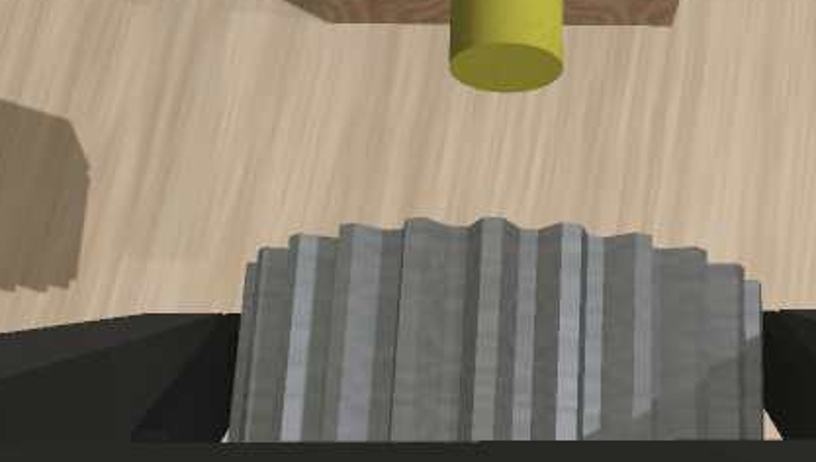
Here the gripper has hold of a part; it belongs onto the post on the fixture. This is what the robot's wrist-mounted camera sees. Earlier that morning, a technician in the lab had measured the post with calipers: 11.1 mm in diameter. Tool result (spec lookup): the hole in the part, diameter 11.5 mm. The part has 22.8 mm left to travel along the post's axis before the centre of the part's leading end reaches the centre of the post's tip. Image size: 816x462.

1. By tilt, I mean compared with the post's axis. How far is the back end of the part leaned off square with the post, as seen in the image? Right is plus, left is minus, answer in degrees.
-2.0°

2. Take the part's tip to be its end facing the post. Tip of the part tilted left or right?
Right

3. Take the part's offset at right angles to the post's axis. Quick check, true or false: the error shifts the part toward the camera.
True

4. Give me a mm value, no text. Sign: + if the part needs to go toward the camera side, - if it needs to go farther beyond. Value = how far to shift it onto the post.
-1.1

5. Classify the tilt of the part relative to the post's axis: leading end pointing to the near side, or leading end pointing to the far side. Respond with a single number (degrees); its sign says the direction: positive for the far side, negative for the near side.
-1.1

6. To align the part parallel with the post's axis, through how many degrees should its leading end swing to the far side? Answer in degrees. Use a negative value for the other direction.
1.1

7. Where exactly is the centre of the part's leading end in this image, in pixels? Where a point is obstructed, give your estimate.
[503, 293]

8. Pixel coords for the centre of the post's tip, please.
[506, 68]

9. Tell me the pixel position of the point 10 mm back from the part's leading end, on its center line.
[498, 403]

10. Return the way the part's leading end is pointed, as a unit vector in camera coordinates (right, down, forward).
[0.05, -0.96, 0.27]

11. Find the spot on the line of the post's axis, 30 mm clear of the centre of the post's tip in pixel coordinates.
[502, 374]

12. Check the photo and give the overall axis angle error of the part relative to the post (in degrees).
2.3 deg
